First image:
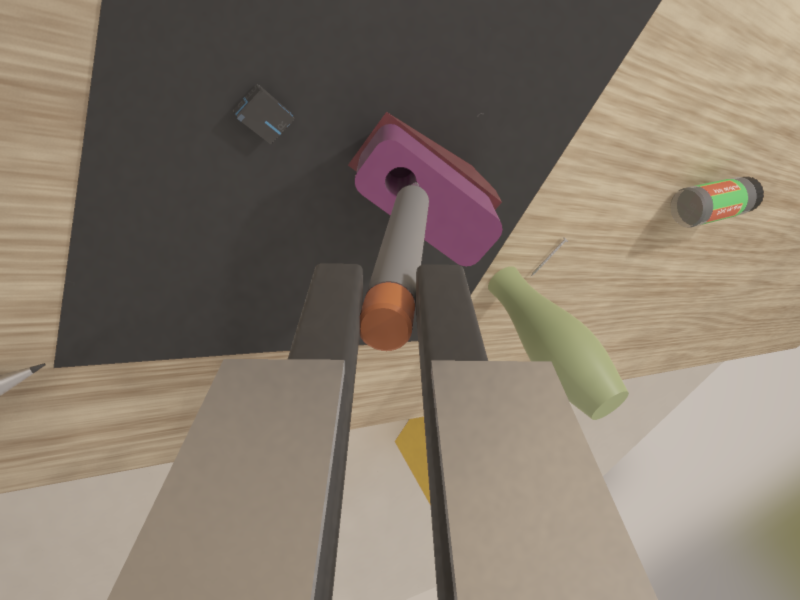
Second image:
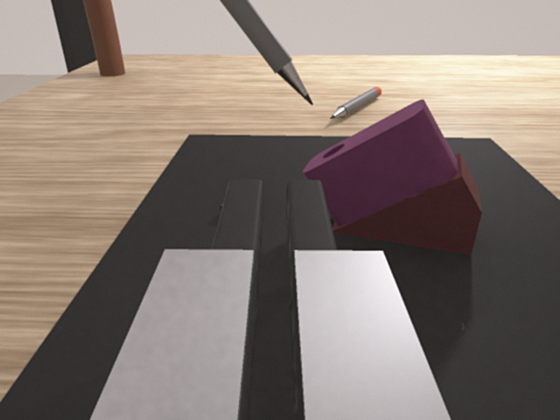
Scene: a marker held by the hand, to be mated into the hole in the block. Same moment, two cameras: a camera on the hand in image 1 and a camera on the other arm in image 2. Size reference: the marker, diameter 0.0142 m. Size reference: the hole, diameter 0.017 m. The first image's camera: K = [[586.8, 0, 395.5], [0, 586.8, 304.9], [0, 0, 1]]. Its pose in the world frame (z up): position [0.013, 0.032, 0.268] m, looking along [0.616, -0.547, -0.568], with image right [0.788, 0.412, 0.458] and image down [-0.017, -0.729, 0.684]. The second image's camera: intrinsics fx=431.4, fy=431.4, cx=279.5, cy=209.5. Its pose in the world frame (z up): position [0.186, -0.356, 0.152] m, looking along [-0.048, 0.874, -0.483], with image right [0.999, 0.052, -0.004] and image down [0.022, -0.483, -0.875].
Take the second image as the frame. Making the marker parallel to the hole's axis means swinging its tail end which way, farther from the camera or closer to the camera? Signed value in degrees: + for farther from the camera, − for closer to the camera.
1

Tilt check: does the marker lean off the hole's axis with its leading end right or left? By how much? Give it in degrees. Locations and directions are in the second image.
Right, 5°

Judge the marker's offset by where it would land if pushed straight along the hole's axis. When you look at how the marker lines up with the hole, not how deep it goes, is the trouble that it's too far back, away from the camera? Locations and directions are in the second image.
Yes

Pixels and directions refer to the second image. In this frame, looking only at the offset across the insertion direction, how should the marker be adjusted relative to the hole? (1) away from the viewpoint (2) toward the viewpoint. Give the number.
2
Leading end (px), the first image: (416, 183)
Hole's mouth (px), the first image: (400, 182)
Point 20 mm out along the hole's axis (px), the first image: (401, 193)
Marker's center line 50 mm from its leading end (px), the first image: (409, 215)
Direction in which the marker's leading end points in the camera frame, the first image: [0.09, -0.44, 0.89]
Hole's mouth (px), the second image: (333, 151)
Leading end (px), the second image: (312, 104)
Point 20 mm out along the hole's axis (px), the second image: (317, 125)
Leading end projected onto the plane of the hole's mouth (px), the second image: (337, 145)
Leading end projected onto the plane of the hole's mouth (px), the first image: (414, 166)

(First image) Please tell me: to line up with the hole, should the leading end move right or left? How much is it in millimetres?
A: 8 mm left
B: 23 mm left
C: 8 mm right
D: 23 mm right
A

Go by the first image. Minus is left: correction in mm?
-8 mm
